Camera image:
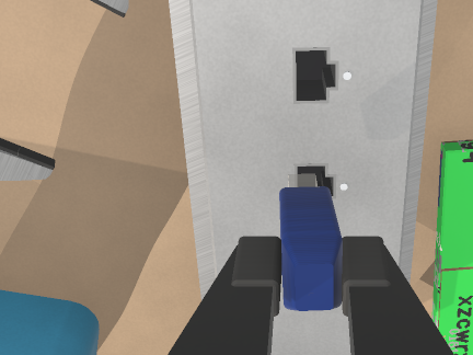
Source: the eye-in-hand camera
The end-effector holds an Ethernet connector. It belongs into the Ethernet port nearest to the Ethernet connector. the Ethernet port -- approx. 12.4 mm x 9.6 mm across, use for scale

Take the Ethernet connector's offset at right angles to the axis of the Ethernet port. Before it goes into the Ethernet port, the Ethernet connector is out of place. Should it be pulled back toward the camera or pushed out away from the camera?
Pushed out

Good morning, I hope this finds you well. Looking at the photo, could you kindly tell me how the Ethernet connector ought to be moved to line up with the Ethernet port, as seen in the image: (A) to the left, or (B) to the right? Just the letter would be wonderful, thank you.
B

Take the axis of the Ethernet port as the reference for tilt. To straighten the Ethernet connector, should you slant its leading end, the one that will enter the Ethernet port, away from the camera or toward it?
toward
